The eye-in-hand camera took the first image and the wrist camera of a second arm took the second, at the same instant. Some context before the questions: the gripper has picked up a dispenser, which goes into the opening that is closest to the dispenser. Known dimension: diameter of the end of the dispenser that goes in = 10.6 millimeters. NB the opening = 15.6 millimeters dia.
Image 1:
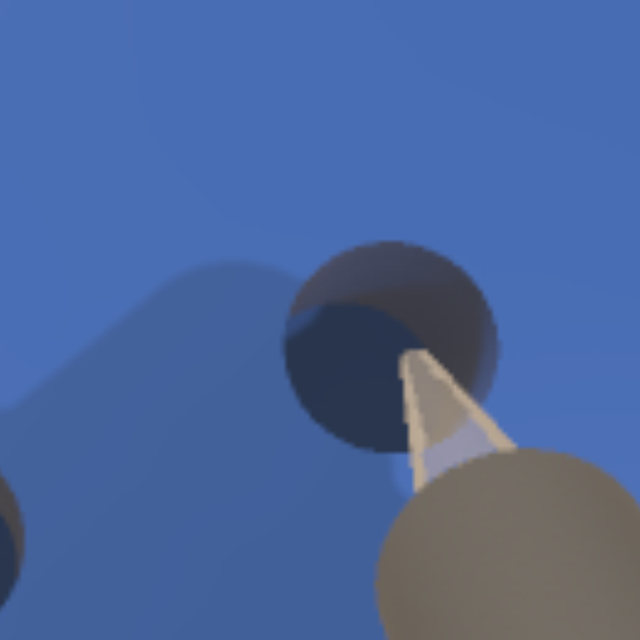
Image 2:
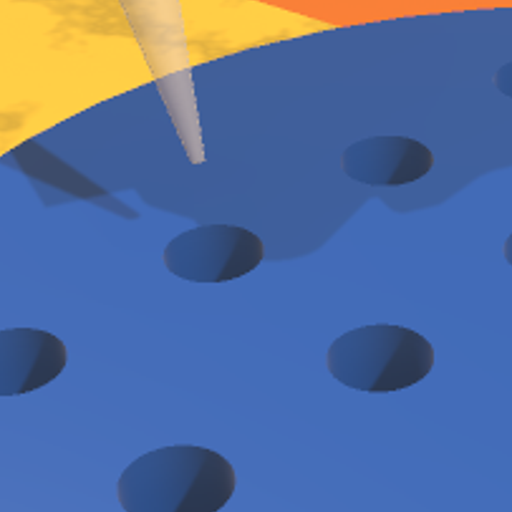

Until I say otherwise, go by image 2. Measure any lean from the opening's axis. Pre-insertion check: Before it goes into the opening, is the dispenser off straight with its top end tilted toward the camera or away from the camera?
Its top end is tilted 28° away from the camera.
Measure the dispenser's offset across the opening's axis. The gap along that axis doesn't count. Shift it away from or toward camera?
Toward
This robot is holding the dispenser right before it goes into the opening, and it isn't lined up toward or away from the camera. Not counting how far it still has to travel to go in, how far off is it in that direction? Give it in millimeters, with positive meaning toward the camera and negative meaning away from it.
-3 mm
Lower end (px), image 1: [416, 362]
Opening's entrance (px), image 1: [390, 347]
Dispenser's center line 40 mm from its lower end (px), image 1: [537, 622]
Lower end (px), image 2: [198, 162]
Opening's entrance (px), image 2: [213, 253]
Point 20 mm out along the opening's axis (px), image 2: [200, 140]
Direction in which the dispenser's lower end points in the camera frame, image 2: [0.25, 0.93, 0.27]
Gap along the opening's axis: 15 mm
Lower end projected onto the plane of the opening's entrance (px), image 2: [208, 243]
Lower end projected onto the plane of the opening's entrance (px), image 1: [391, 386]
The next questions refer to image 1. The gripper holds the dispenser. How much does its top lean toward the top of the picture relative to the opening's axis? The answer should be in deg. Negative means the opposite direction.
-29
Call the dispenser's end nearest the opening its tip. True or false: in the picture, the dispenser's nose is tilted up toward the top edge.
True
